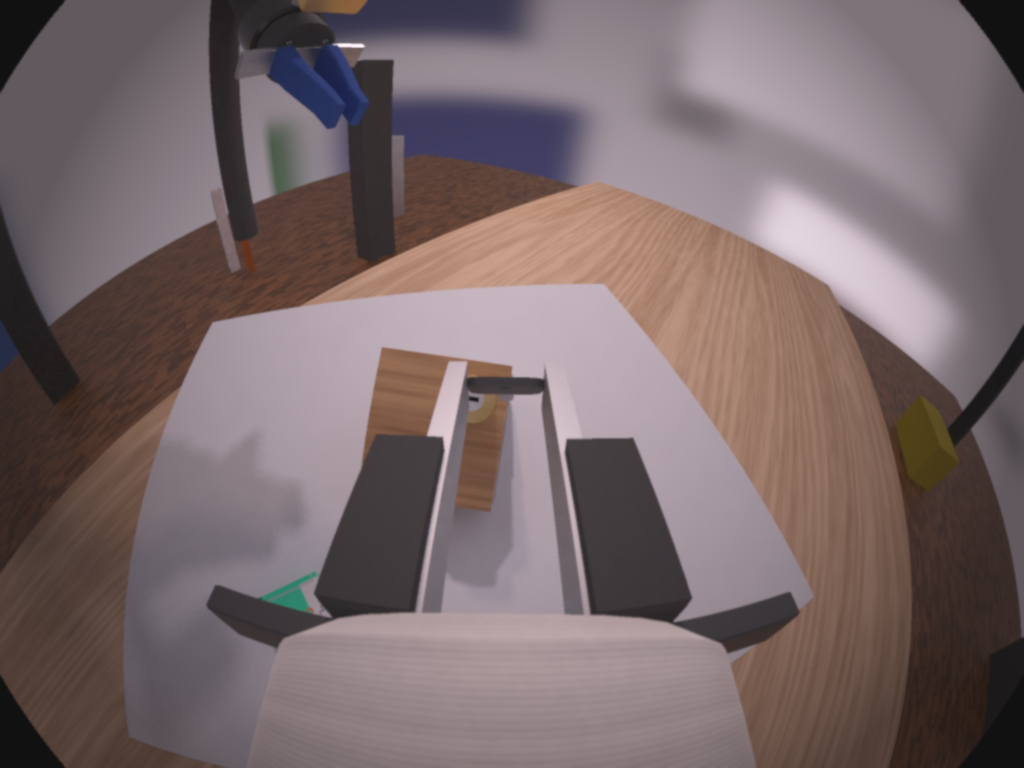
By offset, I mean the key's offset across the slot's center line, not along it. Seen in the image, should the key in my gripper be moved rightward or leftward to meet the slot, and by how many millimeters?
Leftward, 18.1 mm
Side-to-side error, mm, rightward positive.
18.1 mm
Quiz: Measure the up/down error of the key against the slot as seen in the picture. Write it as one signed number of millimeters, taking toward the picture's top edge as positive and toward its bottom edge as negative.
-1.9 mm
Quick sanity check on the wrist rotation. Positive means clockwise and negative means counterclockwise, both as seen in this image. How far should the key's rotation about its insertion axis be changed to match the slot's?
7.8°
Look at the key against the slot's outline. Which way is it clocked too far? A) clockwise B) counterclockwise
B
